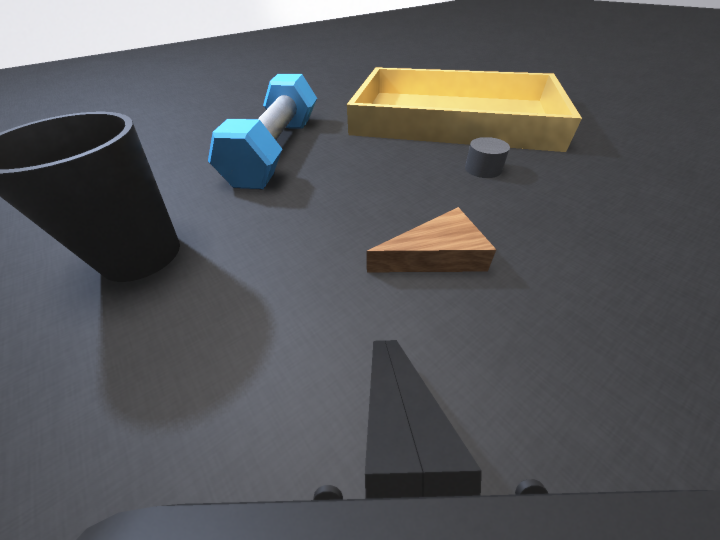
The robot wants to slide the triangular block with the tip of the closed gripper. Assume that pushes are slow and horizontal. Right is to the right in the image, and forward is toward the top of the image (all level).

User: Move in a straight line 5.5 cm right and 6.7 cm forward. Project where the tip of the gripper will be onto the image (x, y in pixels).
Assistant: (464, 249)

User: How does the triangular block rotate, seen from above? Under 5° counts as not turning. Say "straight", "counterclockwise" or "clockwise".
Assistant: counterclockwise
